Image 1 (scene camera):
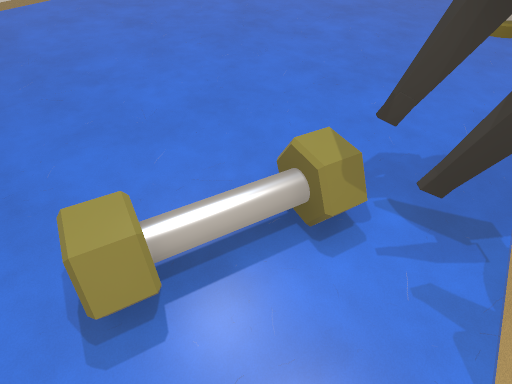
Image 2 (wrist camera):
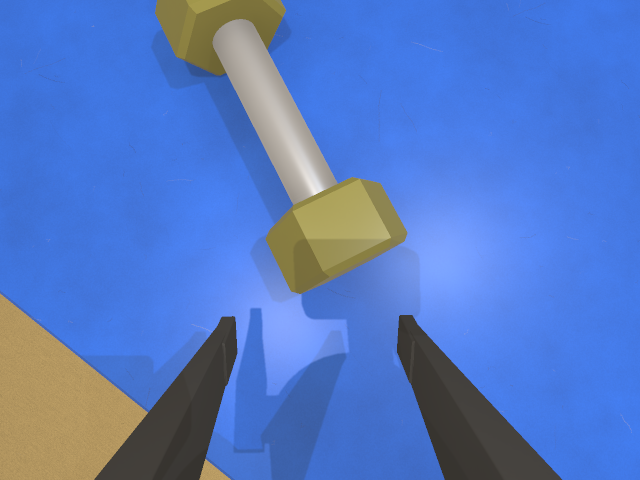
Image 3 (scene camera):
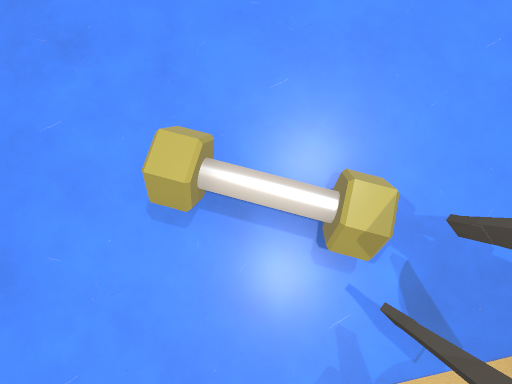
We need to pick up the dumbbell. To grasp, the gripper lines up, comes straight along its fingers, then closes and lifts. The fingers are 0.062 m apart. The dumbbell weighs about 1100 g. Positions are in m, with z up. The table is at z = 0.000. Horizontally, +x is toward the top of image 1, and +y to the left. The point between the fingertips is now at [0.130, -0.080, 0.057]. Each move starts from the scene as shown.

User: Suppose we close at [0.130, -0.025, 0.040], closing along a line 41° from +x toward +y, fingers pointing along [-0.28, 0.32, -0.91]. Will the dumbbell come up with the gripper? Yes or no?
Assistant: No

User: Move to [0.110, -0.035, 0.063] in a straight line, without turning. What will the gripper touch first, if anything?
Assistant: Nothing
